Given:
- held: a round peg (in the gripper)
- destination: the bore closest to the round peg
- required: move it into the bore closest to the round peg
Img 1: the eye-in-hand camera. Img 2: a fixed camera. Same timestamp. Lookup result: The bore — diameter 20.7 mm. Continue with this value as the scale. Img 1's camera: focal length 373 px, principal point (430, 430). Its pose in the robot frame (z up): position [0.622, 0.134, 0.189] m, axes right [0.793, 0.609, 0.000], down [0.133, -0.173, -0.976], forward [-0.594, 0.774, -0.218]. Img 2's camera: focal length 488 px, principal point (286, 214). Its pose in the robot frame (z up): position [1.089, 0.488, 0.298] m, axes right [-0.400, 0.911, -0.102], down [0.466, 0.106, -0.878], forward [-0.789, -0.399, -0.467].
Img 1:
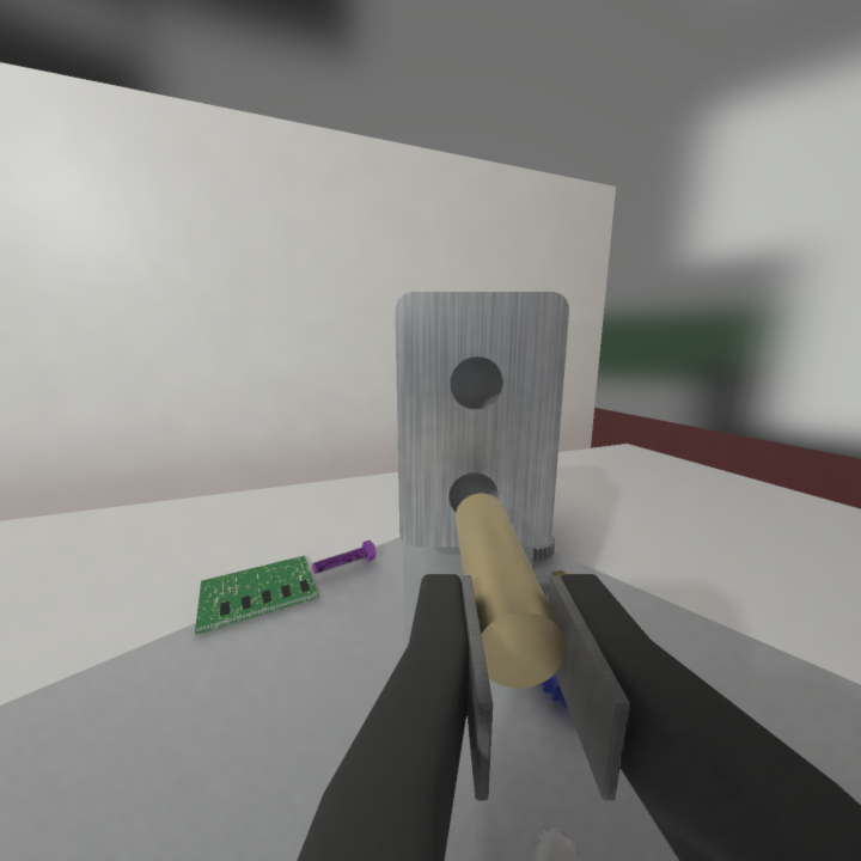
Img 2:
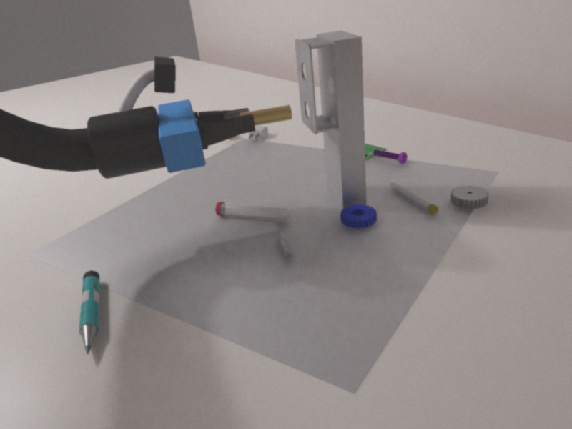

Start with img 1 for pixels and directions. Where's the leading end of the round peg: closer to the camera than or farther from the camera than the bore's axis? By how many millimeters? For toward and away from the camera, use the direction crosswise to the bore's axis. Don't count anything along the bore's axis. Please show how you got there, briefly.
Img 1: tip at (480, 516), bore at (473, 496)
Img 2: tip at (290, 112), bore at (306, 110)
Let g be the gap along the axis, d the offset away from img 1's camera, and s the offset to the right in img 1
s ≈ 0.3 mm
In img 1 it looks 7.6 mm out along the axis: 0.4 g + 0.92 d = 7.6
In img 2 it looks 20.4 mm out along the axis: 0.97 g - 0.24 s = 20.4
Solving: g = 21.1 mm, d = -0.9 mm
So: closer, 0.9 mm
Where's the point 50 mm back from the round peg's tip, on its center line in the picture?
(509, 614)
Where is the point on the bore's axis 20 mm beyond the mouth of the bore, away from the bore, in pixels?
(479, 518)
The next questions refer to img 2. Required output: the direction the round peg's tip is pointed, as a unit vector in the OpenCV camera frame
[0.97, -0.20, 0.17]
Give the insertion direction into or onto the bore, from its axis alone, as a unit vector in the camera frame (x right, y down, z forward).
[0.97, -0.20, 0.16]
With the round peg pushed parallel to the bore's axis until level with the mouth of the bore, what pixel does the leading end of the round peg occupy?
(306, 109)
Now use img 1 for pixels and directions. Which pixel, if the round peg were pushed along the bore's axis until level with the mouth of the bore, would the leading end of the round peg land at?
(473, 494)
